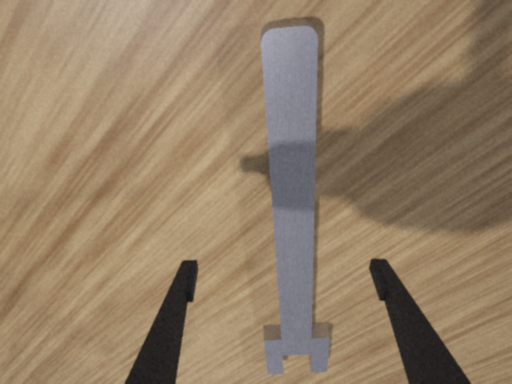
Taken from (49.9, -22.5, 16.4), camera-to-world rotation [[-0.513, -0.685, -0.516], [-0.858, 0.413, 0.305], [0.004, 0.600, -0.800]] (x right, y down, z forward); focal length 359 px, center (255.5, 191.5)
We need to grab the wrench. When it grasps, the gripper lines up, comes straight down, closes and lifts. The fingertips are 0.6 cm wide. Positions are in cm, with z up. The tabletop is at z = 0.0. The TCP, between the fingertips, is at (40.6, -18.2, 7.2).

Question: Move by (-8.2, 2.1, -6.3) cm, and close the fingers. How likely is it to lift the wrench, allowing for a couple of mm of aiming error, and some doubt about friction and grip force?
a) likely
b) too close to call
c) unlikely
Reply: a
